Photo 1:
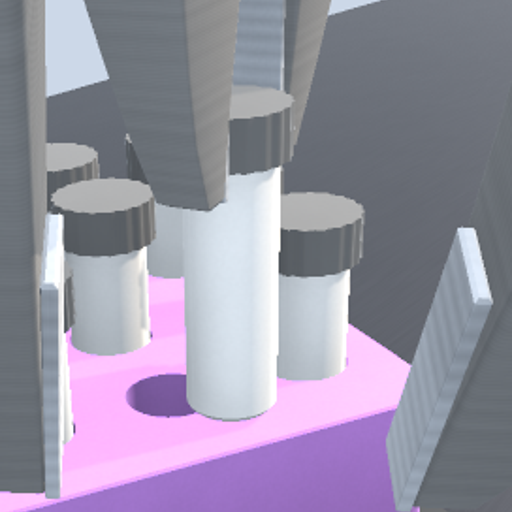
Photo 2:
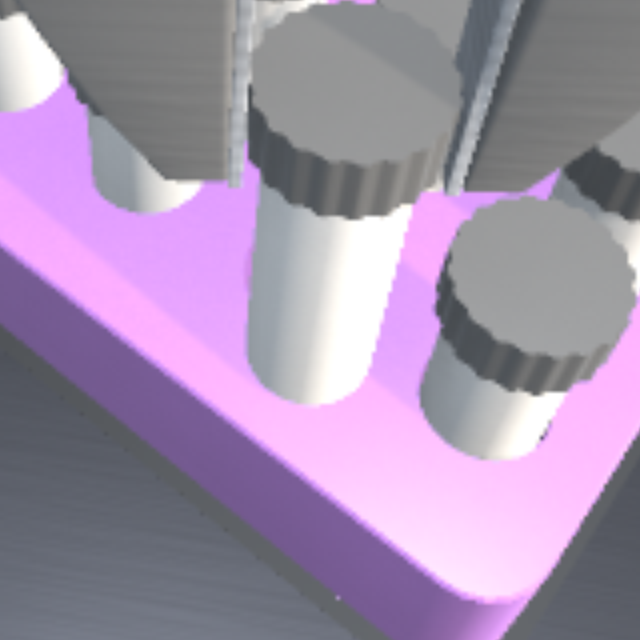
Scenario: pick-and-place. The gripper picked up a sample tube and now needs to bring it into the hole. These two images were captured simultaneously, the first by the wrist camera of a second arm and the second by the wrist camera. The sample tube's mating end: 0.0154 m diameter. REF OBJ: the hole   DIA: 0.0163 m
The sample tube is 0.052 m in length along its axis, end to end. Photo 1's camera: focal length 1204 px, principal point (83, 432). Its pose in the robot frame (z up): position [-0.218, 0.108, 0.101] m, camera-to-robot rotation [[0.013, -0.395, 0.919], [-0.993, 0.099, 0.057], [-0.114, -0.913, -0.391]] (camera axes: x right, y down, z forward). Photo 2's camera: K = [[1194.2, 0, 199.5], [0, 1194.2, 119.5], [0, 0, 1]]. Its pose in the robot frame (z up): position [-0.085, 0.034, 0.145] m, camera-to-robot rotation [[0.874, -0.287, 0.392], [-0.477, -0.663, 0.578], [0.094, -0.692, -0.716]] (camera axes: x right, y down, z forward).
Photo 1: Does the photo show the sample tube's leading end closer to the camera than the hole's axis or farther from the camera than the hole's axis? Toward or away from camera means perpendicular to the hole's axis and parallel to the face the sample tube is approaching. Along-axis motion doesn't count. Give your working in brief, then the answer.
Photo 1: leading end at (231, 401), hole at (170, 394)
Photo 2: leading end at (307, 350), hole at (305, 272)
Let g be the gap along the axis, d the offset away from photo 1's camera, and s the offset to the right in photo 1
s ≈ 10.6 mm
In photo 1 it looks -1.5 mm out along the axis: 0.88 g + 0.48 d - 0.01 s = -1.5
In photo 2 it looks 1.7 mm across the axis (right is positive): 0.82 d + 0.57 s = 1.7
Solving: g = 1.3 mm, d = -5.3 mm
So: Closer
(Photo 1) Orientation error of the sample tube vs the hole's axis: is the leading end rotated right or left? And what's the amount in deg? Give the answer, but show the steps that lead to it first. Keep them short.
Leading end at (231, 401)
30 mm back along its center line: (230, 238)
If it were straight, that would be at (230, 238)
The difference has a component of 0.0 px right
At about 6.26 px/mm, that's 0.0 / 6.26 = 0.0 mm
Its tail end leans asin(0.0 / 30) = 0° that way
So: 0 degrees
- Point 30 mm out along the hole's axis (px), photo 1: (165, 236)
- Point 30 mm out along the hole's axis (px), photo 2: (327, 132)
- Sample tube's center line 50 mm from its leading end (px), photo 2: (352, 92)
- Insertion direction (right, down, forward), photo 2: [-0.01, 0.62, 0.79]
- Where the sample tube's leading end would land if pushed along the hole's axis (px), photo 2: (306, 355)
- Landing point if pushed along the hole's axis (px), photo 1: (231, 408)
